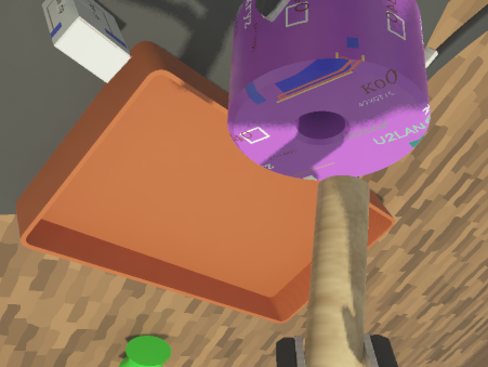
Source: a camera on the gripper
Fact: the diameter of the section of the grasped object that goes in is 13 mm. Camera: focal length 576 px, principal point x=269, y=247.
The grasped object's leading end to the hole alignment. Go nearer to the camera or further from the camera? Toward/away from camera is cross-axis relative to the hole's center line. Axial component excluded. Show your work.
Tip at x=343, y=188, hole at x=320, y=128
Gap along the axis ≈ 20.9 mm
Pushed straight in, it lands at x=341, y=119
Its miss has a component of 8.8 px nearer to the camera
Scale that way ≈ 2.19 px/mm
Offset = 8.8 / 2.19 = 4.0 mm
=> further
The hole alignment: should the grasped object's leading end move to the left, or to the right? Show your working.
Tip at x=343, y=188, hole at x=320, y=128
Gap along the axis ≈ 20.9 mm
Pushed straight in, it lands at x=341, y=119
Its miss has a component of 21.3 px to the right
Scale that way ≈ 3.74 px/mm
Offset = 21.3 / 3.74 = 5.7 mm
=> left
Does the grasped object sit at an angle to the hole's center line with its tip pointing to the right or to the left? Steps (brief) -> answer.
Tip at x=343, y=188
30 mm back along its center line: x=336, y=302
If it were straight, that would be at x=346, y=302
The difference has a component of 10.0 px to the left
At about 4.36 px/mm, that's 10.0 / 4.36 = 2.3 mm
Its tail end leans asin(2.3 / 30) = 4° that way, so its tip points to the right
=> right
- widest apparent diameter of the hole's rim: 49 px
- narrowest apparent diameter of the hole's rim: 29 px
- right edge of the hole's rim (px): x=345, y=127
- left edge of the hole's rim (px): x=295, y=129
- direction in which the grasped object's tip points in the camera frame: [0.10, -0.92, 0.38]
